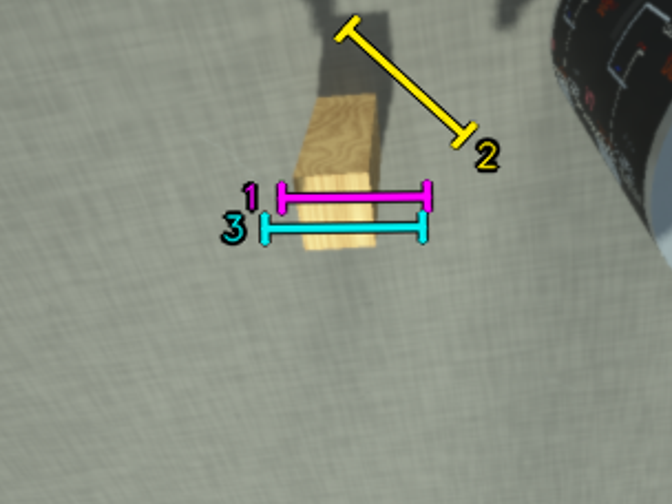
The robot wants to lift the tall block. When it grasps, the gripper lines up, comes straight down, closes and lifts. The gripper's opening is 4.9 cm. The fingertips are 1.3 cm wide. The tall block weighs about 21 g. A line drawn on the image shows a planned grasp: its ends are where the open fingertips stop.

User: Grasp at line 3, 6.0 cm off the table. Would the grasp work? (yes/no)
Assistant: yes
